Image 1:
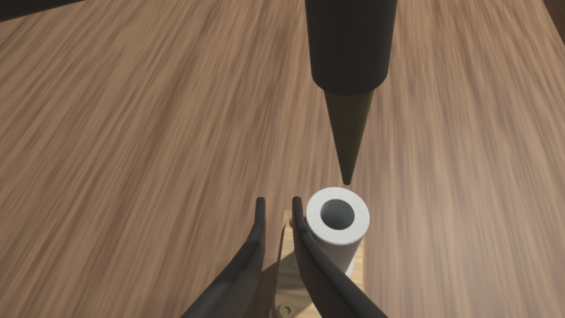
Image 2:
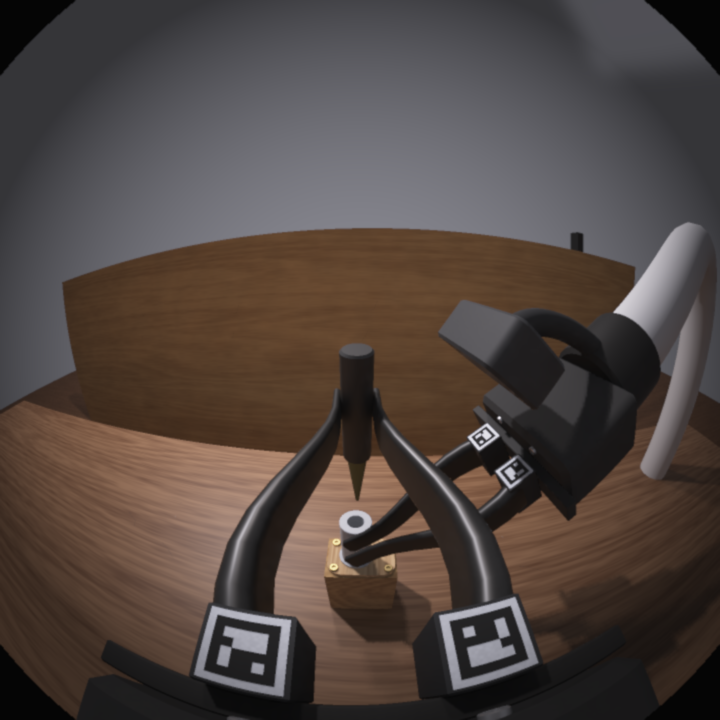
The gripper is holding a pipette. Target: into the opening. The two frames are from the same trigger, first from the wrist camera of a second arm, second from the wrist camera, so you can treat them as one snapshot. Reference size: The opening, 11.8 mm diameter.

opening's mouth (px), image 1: (337, 214)
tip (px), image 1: (346, 182)
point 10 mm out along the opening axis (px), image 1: (341, 199)
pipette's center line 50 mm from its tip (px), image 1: (349, 29)
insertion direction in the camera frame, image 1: [-0.02, 0.58, 0.81]
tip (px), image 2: (357, 499)
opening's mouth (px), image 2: (355, 521)
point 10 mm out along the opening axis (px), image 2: (355, 512)
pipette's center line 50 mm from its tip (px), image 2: (357, 441)
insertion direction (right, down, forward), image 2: [0.01, 0.95, 0.30]
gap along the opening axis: 22.6 mm
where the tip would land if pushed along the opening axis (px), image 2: (357, 522)
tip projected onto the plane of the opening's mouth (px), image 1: (336, 217)
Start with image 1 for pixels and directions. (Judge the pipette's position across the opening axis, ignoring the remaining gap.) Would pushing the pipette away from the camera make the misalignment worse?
No
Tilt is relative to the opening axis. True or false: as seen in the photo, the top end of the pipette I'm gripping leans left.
True
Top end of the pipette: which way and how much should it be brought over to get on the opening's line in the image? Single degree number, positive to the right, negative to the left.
8°
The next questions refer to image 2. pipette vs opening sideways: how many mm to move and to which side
1.4 mm, left
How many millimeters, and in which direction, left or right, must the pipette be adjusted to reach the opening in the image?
1.4 mm, left
